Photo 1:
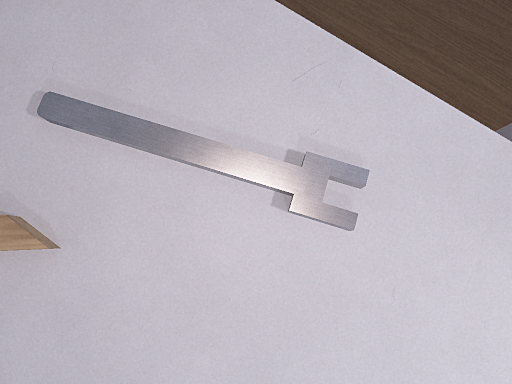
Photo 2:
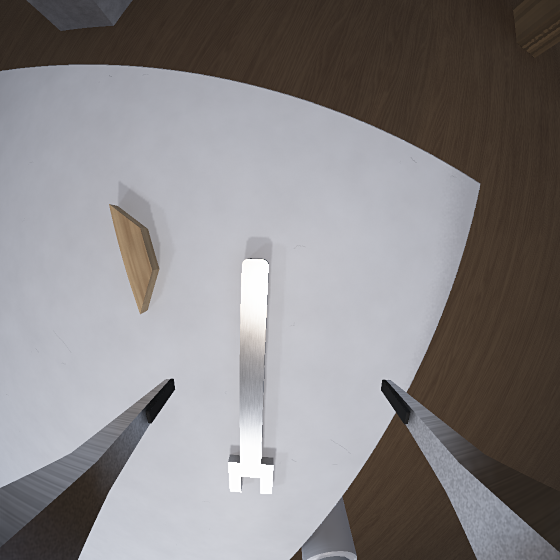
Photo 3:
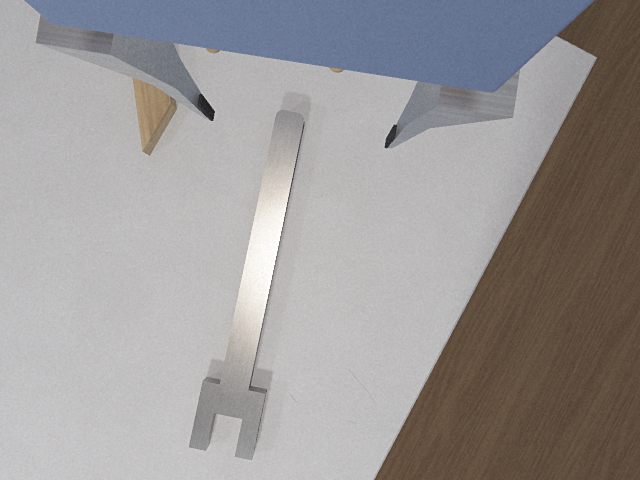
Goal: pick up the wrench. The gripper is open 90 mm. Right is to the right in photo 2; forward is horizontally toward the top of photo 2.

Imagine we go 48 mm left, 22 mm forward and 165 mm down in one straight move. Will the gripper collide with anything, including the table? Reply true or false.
true
